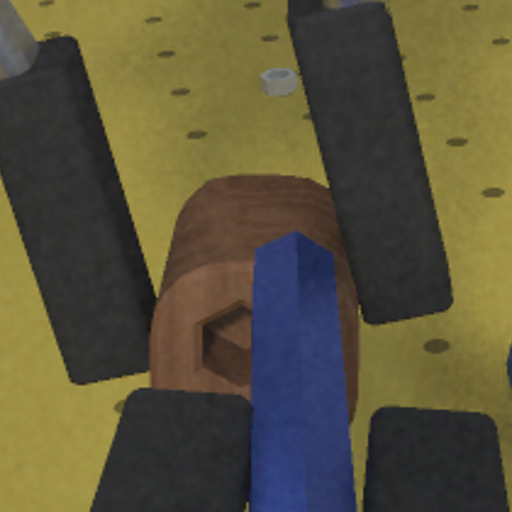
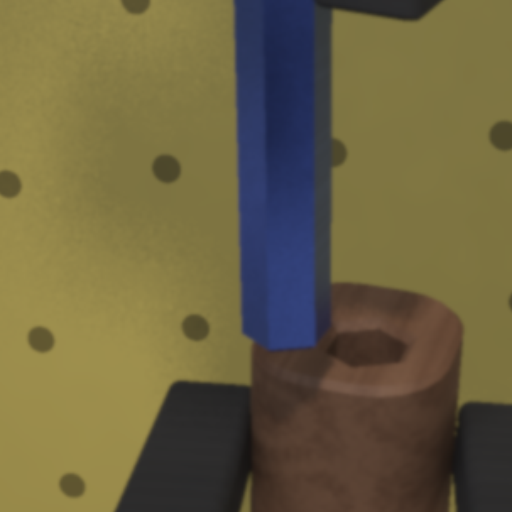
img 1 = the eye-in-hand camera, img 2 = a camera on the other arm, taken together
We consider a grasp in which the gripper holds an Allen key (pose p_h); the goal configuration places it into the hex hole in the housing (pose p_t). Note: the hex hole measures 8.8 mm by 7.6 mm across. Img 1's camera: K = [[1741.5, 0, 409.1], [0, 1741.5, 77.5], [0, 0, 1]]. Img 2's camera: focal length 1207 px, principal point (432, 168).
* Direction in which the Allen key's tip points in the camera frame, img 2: [-0.03, 0.94, 0.34]
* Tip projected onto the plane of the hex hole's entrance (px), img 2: (285, 386)
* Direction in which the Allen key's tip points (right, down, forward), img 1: [-0.08, -0.28, 0.96]
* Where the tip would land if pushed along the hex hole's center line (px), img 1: (293, 248)
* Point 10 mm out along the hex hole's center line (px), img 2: (371, 252)

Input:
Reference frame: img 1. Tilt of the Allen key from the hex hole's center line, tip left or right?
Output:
Left
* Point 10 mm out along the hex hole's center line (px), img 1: (236, 395)
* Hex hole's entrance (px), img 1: (241, 350)
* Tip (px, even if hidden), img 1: (292, 270)
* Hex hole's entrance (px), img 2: (367, 341)
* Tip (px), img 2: (286, 334)

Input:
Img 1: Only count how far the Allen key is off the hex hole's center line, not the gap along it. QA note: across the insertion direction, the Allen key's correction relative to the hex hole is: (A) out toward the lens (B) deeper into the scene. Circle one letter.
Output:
B

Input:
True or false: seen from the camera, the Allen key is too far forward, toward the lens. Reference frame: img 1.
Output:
True
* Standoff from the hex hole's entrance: 5.6 mm

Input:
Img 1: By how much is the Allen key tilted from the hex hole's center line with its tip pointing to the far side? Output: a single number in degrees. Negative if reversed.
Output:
-1
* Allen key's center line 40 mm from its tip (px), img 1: (300, 490)

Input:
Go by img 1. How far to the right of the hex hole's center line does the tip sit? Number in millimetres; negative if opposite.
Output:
4.2
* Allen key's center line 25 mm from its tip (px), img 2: (284, 73)

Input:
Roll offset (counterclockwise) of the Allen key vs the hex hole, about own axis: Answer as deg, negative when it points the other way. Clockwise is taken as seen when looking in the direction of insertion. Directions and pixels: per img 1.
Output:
-3

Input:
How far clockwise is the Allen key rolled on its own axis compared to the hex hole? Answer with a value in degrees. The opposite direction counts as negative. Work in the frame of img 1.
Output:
3

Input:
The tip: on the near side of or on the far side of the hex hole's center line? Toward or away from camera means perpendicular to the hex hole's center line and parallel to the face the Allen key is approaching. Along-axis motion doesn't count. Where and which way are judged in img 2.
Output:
Near side

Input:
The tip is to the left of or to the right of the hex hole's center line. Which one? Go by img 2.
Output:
Left

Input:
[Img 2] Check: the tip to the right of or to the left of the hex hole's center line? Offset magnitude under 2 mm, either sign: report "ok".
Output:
Left

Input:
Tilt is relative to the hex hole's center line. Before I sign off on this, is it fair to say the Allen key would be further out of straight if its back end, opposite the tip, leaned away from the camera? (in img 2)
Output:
Yes

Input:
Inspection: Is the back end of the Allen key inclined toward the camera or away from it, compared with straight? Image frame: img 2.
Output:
The back end is inclined 2° away from the camera.
